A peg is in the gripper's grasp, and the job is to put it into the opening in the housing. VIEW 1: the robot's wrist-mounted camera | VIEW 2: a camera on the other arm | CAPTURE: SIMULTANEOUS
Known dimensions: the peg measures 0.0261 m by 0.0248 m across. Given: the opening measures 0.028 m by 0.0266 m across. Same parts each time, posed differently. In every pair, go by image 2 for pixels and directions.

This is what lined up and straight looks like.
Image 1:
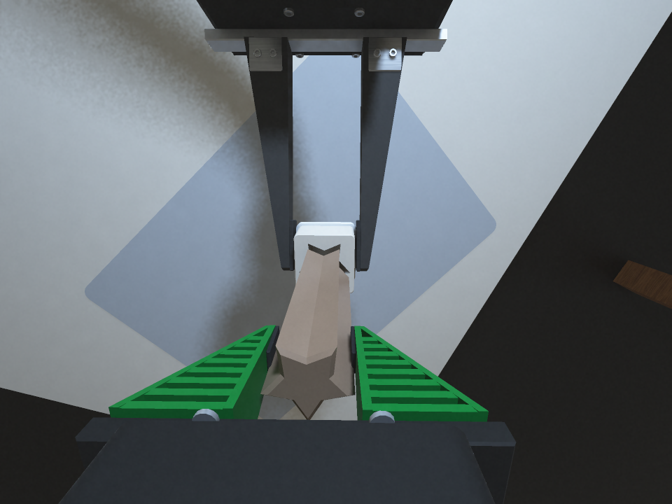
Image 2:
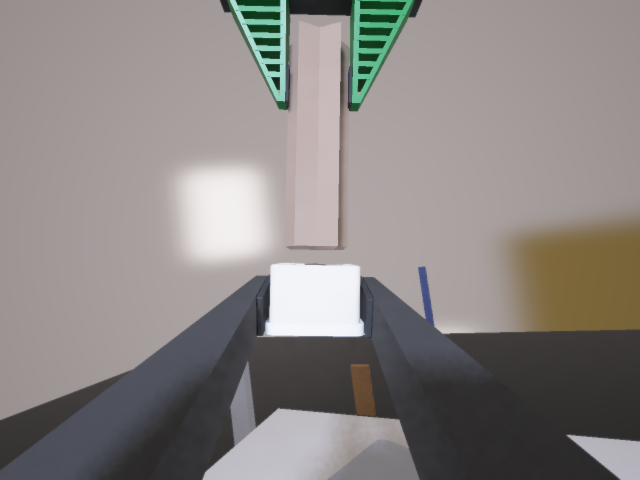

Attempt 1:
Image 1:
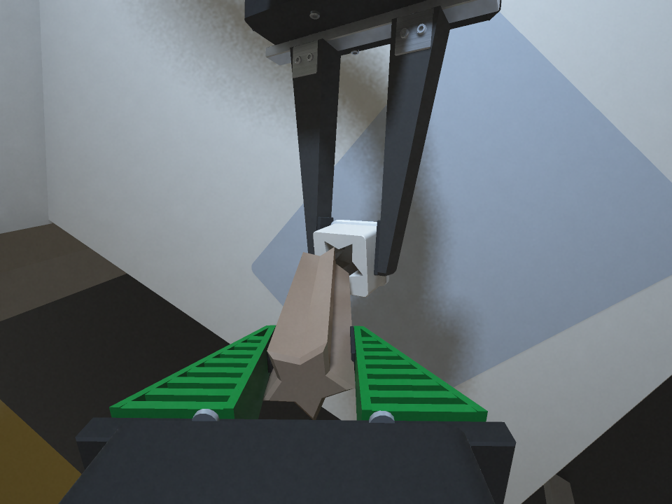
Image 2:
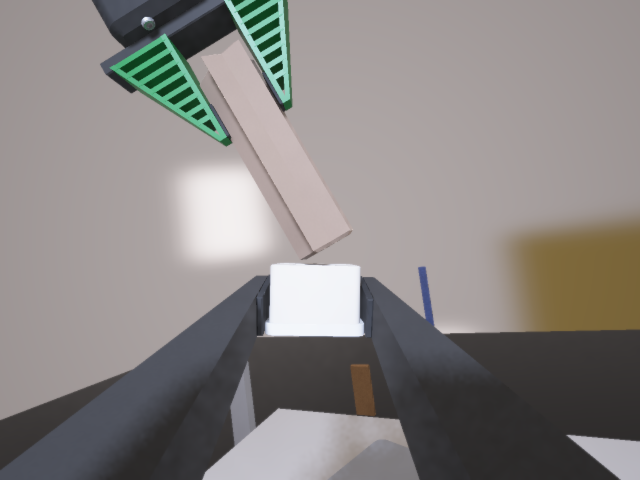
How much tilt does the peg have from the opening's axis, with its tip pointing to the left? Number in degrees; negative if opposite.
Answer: -31.1

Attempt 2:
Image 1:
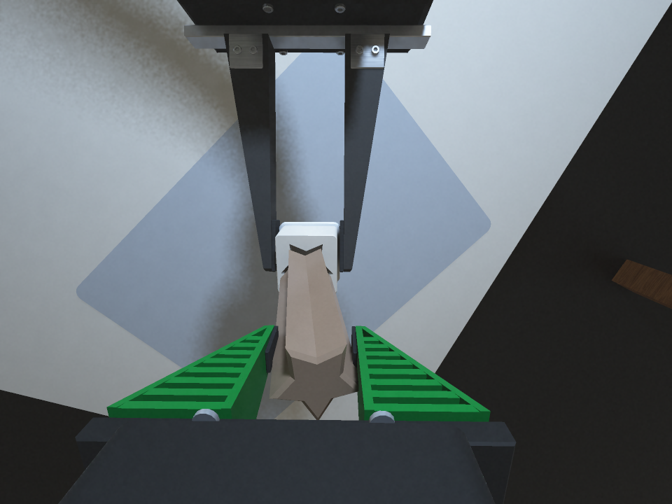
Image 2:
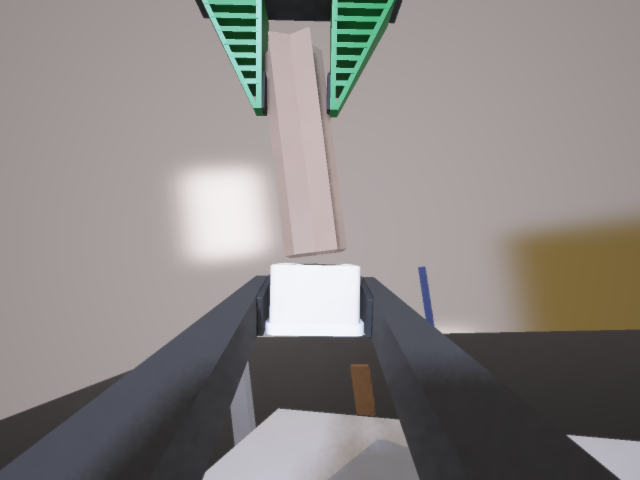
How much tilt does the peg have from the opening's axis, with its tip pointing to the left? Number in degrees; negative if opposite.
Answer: -8.0

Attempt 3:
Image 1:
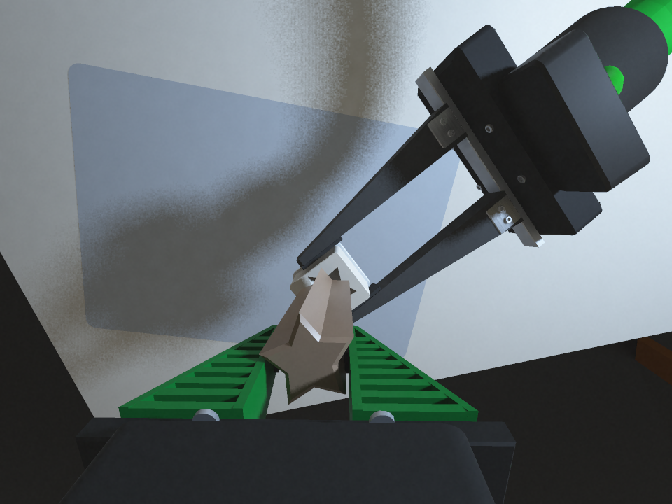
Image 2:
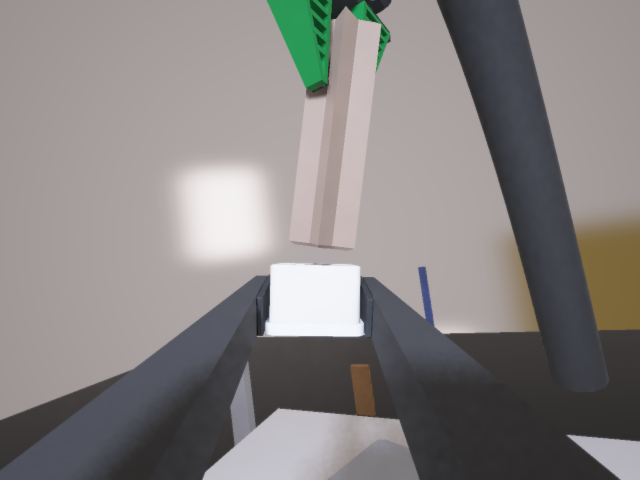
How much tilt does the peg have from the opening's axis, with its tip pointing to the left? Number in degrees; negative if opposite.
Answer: 5.7
